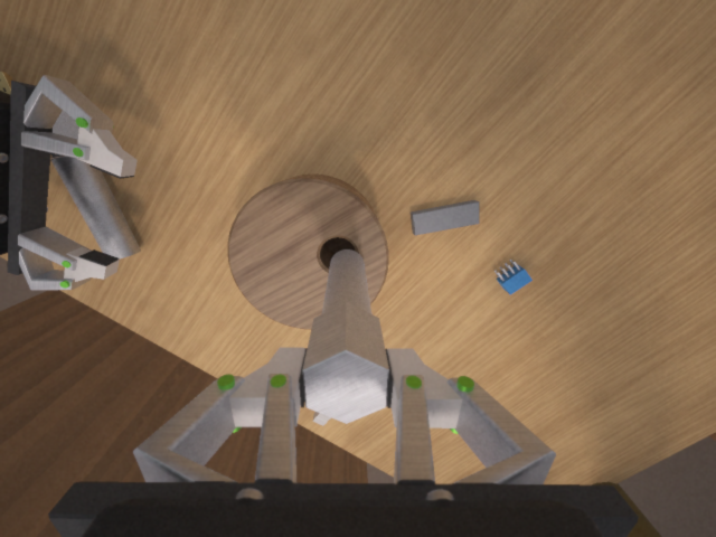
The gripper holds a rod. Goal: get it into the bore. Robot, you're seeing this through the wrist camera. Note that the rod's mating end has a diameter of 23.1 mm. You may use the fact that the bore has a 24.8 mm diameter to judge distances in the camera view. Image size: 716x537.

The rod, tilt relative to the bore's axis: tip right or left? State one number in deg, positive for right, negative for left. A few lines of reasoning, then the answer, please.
Tip at (347, 265)
50 mm back along its center line: (346, 302)
If it were straight, that would be at (346, 302)
The difference has a component of 0.0 px right
At about 1.99 px/mm, that's 0.0 / 1.99 = 0.0 mm
Its back end leans asin(0.0 / 50) = 0° that way
So: 0
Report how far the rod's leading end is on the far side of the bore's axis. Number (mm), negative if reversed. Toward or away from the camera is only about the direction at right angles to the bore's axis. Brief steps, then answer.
Tip at (347, 265), bore at (337, 255)
Gap along the axis ≈ 2.8 mm
Pushed straight in, it lands at (347, 264)
Its miss has a component of 7.8 px away from the camera
Scale that way ≈ 1.37 px/mm
Offset = 7.8 / 1.37 = 5.7 mm
So: 5.7
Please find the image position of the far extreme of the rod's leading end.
(346, 281)
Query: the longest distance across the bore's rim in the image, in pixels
37
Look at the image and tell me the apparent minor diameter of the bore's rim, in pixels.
34
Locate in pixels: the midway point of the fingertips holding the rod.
(346, 360)
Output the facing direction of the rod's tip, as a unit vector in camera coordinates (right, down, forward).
[0.00, -0.37, 0.93]
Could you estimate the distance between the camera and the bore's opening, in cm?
18.3 cm
